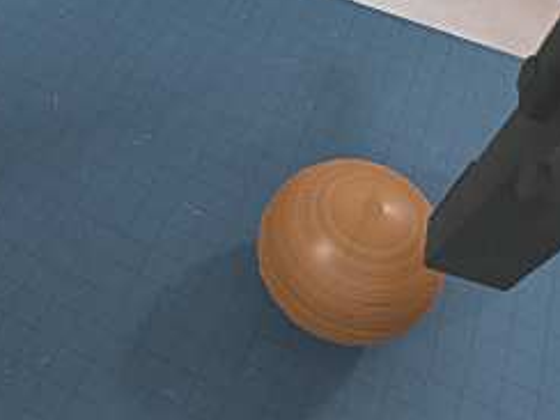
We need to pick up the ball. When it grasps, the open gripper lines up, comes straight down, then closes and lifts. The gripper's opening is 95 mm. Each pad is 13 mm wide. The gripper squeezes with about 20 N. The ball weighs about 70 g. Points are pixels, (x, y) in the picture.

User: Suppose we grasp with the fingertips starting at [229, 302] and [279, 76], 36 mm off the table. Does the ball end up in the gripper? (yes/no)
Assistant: no
